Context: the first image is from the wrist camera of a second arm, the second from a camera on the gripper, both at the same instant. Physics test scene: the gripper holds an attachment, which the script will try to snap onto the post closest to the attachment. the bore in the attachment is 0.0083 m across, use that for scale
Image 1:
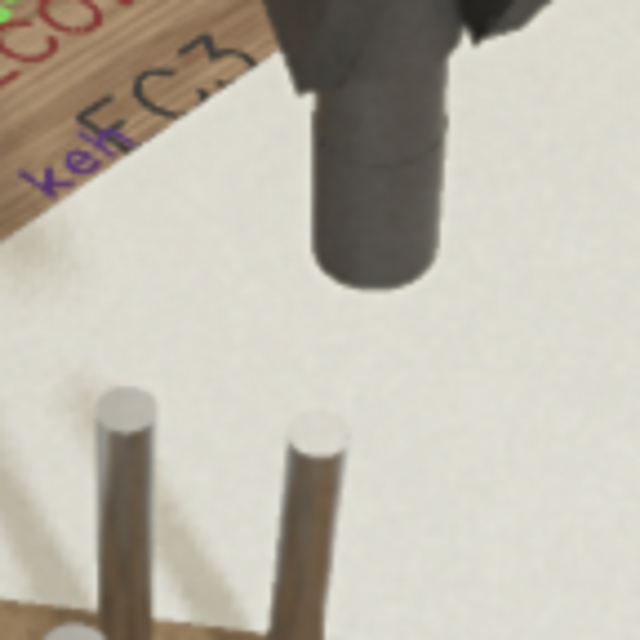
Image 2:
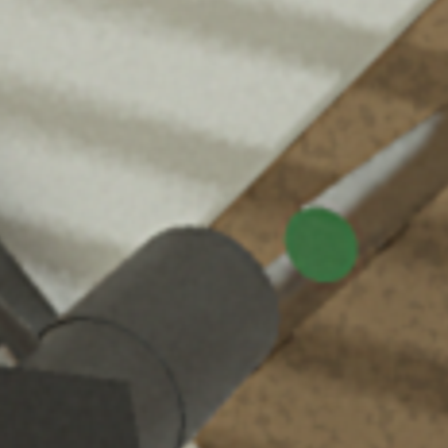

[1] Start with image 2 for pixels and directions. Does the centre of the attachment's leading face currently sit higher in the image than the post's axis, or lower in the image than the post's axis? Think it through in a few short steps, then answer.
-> Leading end at x=203, y=301, post at x=320, y=244
Gap along the axis ≈ 30.7 mm
Pushed straight on, it lands at x=330, y=205
Its miss has a component of 40.5 px up in the image
Scale that way ≈ 9.36 px/mm
Offset = 40.5 / 9.36 = 4.3 mm
Final answer: Higher
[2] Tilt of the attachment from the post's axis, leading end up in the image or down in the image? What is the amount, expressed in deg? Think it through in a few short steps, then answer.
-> Leading end at x=203, y=301
10 mm back along its center line: x=154, y=349
If it were straight, that would be at x=153, y=339
The difference has a component of 10.6 px down in the image
At about 11.2 px/mm, that's 10.6 / 11.2 = 0.9 mm
Its rear end leans asin(0.9 / 10) = 5° that way, so its leading end points up in the image
Final answer: Up, 5°
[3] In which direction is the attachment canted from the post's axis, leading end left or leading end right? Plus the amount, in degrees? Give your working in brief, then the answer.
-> Leading end at x=203, y=301
10 mm back along its center line: x=154, y=349
If it were straight, that would be at x=153, y=339
The difference has a component of 0.6 px right
At about 10.84 px/mm, that's 0.6 / 10.84 = 0.1 mm
Its rear end leans asin(0.1 / 10) = 1° that way, so its leading end points left
Final answer: Left, 1°
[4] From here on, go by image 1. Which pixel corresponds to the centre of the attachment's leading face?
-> x=374, y=246
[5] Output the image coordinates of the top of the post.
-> x=318, y=432
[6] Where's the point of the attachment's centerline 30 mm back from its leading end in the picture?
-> x=382, y=45
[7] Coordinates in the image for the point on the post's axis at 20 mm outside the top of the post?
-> x=331, y=320
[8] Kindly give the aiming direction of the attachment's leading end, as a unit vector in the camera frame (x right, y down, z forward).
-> [0.06, 0.57, 0.82]
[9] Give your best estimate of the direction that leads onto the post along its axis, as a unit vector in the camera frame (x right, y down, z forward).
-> [-0.02, 0.62, 0.79]
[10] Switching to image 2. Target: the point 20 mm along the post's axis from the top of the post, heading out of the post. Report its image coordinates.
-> x=241, y=307
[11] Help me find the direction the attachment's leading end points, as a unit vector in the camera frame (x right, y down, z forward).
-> [0.42, -0.29, 0.86]
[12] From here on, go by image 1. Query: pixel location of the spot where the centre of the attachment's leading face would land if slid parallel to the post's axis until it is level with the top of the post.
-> x=351, y=423
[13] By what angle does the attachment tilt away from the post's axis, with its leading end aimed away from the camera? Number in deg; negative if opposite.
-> 4
